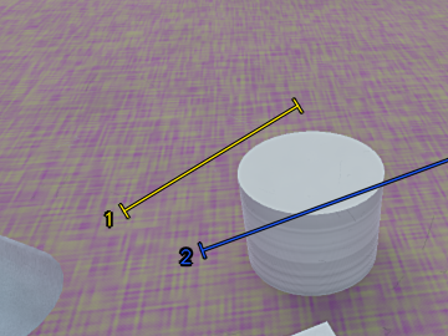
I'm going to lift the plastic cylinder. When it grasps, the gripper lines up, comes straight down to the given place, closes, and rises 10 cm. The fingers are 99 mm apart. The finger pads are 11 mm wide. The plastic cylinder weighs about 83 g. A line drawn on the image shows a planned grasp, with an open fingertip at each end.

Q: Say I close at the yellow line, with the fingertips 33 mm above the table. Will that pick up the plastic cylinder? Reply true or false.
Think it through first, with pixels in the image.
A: Open fingertips: [124, 211] and [297, 105]
Way in: clear.
Between the pads: nothing. They close 11 mm to the side of it.
Answer: false
